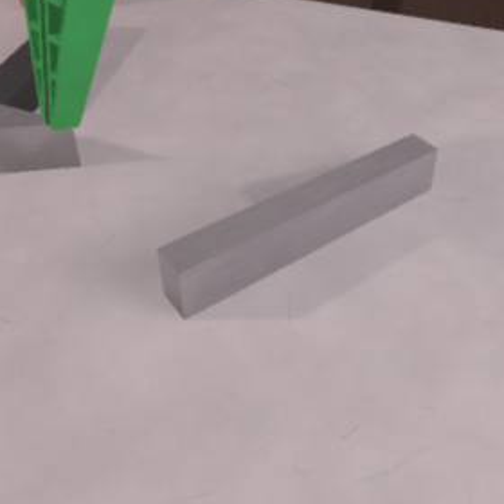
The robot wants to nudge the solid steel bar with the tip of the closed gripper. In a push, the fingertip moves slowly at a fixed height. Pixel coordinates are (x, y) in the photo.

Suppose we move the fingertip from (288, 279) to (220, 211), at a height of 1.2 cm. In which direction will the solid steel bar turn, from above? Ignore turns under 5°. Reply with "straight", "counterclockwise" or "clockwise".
clockwise
